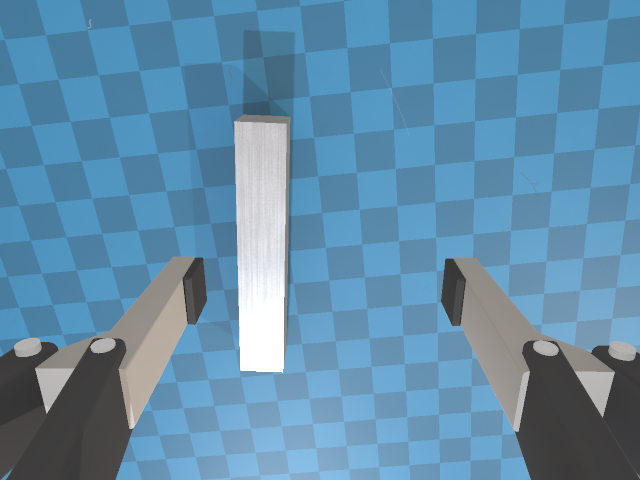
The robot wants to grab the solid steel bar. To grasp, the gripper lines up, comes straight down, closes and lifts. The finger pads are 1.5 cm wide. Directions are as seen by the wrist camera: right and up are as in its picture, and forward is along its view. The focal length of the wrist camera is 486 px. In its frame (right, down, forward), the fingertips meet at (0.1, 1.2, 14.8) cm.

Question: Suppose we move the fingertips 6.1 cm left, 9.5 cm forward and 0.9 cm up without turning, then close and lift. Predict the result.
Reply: A finger hits the solid steel bar on the way in.

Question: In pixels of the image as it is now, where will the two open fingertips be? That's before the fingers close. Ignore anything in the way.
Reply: (127, 245) and (272, 245)

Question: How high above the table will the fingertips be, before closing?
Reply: 1.0 cm

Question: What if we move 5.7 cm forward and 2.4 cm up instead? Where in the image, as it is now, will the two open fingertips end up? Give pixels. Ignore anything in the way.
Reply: (237, 212) and (408, 212)

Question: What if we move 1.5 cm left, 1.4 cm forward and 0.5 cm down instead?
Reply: (170, 290) and (386, 291)
